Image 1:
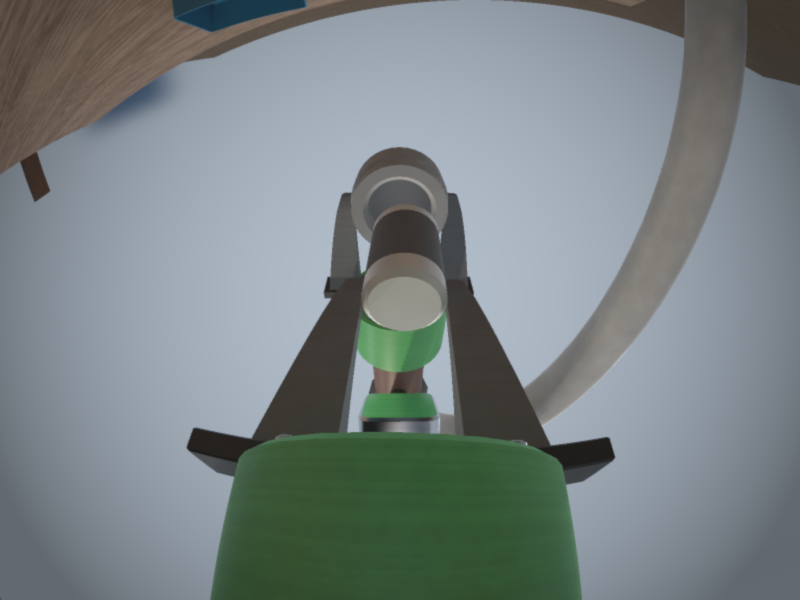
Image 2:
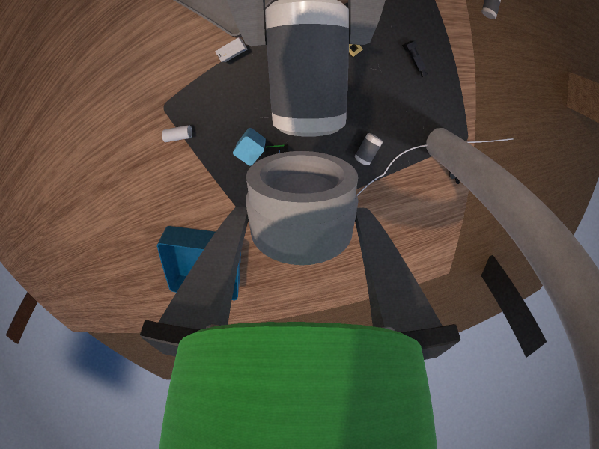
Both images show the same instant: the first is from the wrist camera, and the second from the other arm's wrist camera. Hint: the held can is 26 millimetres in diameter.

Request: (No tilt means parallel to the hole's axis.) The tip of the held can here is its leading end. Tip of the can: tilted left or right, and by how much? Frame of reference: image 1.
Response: Right by 1.9°
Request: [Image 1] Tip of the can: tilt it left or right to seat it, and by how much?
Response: Left by 1.9°
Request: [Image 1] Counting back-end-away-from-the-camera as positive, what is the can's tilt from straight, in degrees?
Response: 1.9 degrees
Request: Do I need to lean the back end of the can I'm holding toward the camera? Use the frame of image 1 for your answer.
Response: Yes.
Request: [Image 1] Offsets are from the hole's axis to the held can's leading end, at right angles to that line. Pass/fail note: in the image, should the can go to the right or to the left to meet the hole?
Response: To the left
